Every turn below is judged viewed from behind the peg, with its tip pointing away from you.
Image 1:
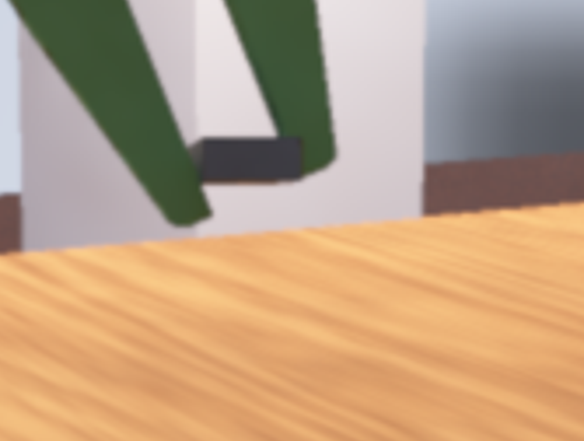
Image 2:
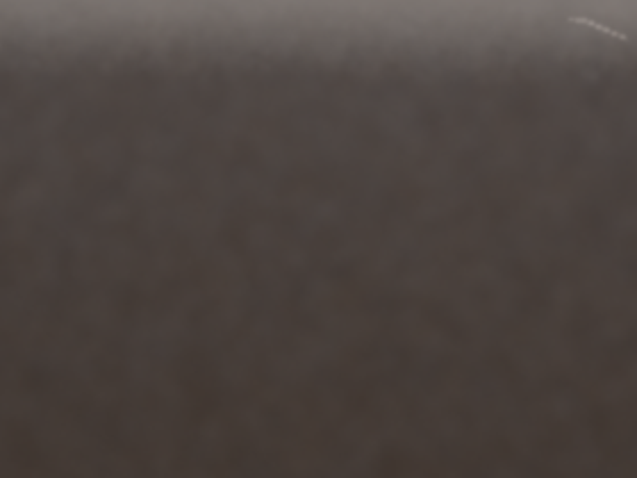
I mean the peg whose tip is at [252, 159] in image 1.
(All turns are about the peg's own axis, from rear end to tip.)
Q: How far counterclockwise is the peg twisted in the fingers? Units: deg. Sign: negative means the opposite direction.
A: +22

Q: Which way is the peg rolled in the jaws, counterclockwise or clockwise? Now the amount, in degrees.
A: 22° counterclockwise
